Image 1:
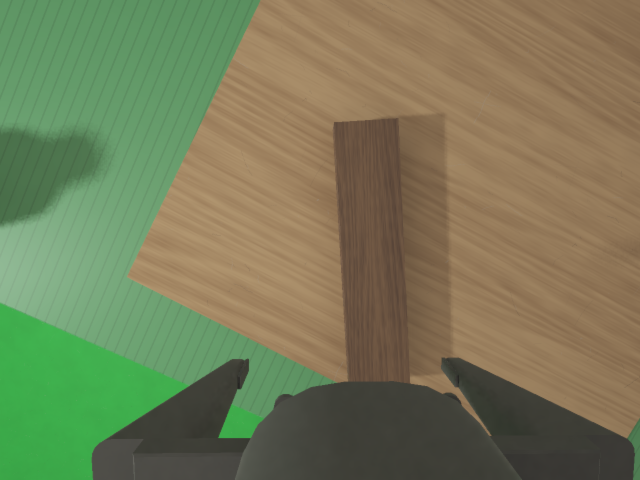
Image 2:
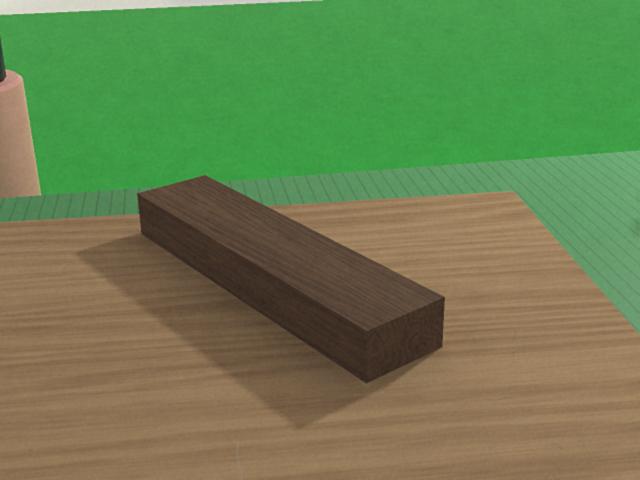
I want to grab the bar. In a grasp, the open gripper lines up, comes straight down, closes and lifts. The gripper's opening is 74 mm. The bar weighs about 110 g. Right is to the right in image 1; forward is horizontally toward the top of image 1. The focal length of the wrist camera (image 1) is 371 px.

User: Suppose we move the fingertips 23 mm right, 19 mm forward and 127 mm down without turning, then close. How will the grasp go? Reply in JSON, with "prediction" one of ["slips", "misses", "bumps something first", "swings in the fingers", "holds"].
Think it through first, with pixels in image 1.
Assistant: Open fingertips: (313, 264) and (415, 264)
Their height above the table: 8 mm
Way in: clear.
The fingers overlap it by 16 mm from their tips.
Width at the pads: 42 mm
Once gripped, the pads press on it head-on.
Weight: about 110 g
Center of mass: (371, 257), 6 mm horizontally from the middle of where it's gripped
The pads can hold that.
Answer: {"prediction": "holds"}

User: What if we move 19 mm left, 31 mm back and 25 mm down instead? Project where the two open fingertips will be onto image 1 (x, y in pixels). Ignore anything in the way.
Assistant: (219, 405) and (379, 404)

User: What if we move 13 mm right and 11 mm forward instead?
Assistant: (283, 335) and (476, 334)

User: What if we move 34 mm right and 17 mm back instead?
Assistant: (336, 406) and (526, 405)

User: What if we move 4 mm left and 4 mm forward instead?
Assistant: (238, 355) and (431, 354)

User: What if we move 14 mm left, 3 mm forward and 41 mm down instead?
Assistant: (235, 323) and (385, 322)

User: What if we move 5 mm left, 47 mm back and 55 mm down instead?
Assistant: (259, 405) and (395, 404)

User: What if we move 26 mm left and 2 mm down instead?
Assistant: (182, 362) and (371, 361)
